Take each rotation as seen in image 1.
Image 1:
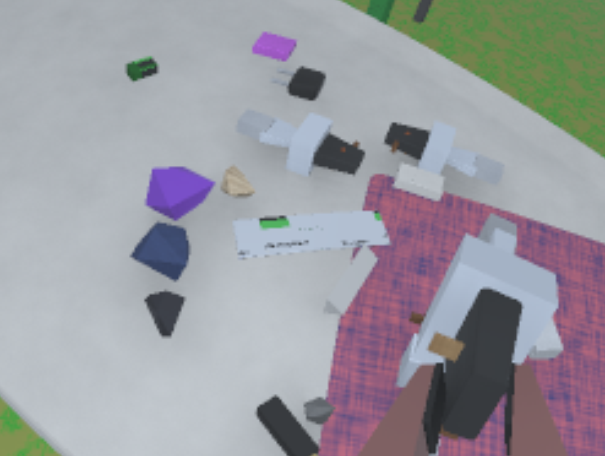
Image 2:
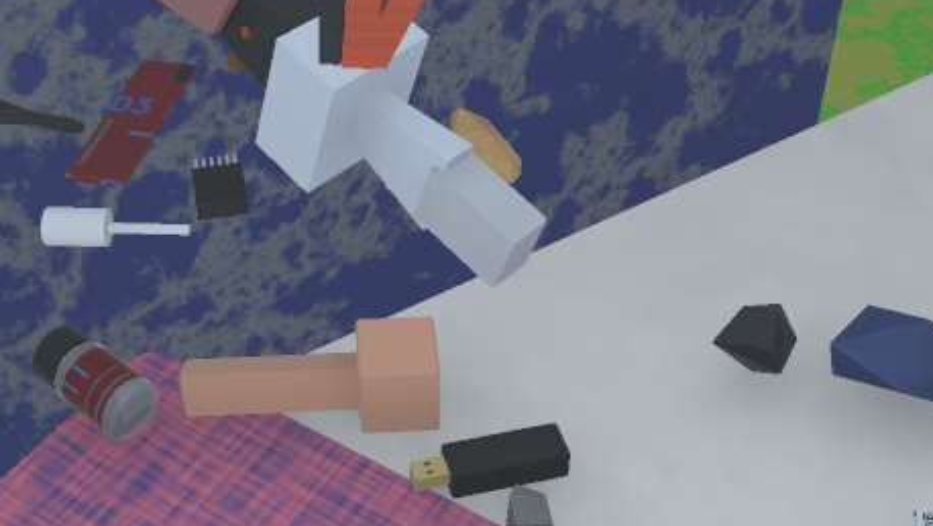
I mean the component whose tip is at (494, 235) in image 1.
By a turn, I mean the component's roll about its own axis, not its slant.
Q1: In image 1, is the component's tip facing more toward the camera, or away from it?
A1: away

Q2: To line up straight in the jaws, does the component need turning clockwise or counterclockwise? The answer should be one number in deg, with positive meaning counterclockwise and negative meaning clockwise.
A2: 28

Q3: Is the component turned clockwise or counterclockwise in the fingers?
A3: clockwise
